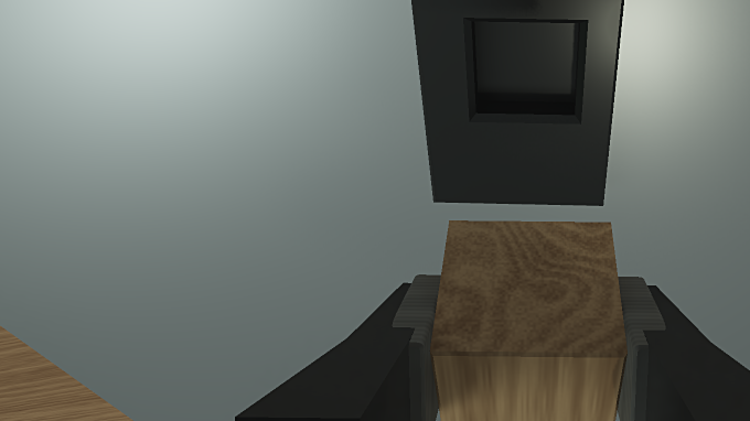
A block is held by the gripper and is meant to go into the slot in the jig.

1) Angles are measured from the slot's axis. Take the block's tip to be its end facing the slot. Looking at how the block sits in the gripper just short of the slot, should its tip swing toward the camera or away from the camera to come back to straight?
Its tip should swing 2° away from the camera.
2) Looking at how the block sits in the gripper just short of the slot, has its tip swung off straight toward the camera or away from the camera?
Its tip has swung 2° toward the camera.
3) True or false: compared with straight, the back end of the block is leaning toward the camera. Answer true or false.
false
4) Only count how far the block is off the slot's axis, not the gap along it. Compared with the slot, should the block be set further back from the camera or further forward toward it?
Further forward
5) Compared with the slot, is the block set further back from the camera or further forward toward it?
Further back
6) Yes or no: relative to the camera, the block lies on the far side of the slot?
Yes
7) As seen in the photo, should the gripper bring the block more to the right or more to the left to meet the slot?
It should bring it more to the left.
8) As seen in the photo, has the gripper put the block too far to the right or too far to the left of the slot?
It has put it too far to the right.
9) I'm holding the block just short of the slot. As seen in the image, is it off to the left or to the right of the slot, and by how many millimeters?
To the right, 3.1 mm
